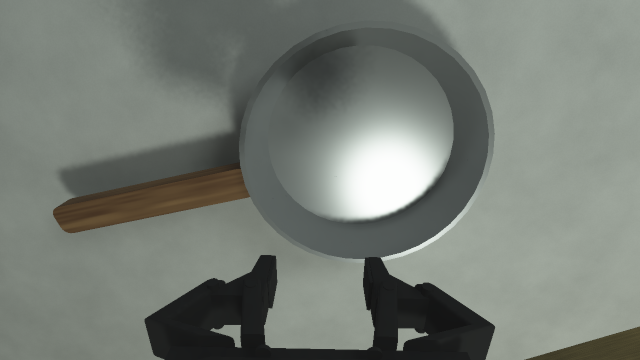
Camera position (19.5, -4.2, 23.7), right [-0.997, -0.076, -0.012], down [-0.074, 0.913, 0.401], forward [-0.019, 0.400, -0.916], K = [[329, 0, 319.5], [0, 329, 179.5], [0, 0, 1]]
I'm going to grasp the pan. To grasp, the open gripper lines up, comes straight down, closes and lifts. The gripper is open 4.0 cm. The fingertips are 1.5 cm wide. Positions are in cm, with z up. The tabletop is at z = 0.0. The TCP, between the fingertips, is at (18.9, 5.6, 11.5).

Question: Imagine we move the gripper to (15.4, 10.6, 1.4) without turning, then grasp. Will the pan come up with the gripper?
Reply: No
